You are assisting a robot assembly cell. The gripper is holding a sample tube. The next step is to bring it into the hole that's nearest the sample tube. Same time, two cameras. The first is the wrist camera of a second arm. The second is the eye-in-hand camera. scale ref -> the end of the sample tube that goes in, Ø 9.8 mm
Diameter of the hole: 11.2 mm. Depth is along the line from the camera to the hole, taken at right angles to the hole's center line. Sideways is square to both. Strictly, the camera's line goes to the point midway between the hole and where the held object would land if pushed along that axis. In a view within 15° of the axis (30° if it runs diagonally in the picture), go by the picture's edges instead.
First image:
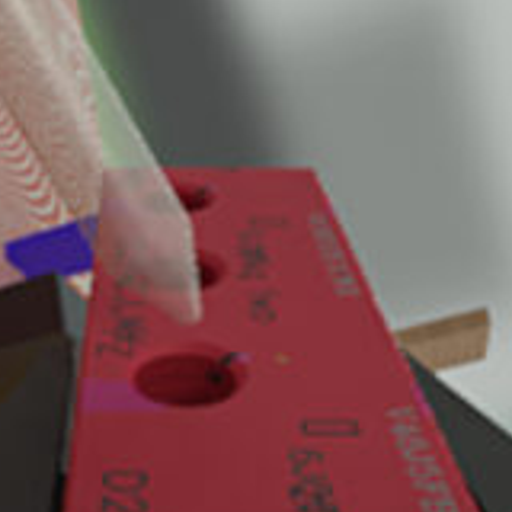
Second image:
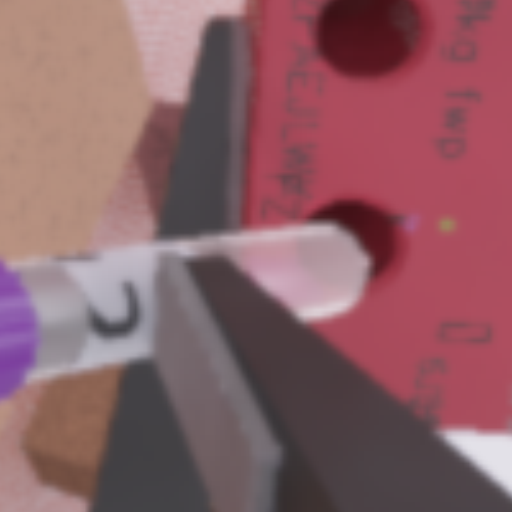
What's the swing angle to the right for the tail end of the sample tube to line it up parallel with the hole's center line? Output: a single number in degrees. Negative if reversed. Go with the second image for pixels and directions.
+25
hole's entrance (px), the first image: (185, 371)
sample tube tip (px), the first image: (191, 320)
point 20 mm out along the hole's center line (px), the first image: (192, 196)
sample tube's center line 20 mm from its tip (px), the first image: (91, 151)
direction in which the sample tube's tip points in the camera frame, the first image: [0.51, 0.82, 0.25]
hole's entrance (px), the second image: (347, 247)
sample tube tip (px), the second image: (357, 263)
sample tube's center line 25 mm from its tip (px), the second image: (246, 282)
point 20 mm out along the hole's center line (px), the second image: (365, 313)
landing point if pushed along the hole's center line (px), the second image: (351, 244)
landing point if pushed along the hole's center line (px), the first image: (189, 370)
